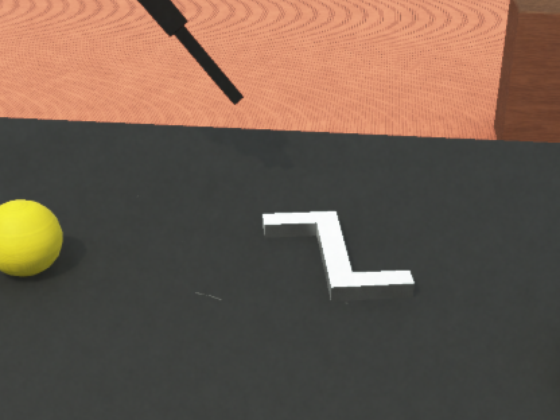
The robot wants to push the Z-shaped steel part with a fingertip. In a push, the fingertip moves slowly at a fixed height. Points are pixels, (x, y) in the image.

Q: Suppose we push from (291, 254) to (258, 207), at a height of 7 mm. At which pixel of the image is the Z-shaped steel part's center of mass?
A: (333, 253)

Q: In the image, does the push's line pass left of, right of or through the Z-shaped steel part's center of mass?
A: Left of it

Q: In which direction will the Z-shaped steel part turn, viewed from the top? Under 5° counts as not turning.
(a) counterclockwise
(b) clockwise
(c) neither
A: b
